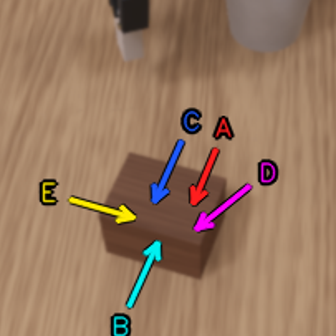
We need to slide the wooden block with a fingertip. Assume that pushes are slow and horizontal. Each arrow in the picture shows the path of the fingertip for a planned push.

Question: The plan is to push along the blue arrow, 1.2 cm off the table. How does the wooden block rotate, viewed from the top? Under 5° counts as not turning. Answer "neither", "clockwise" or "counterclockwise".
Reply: counterclockwise
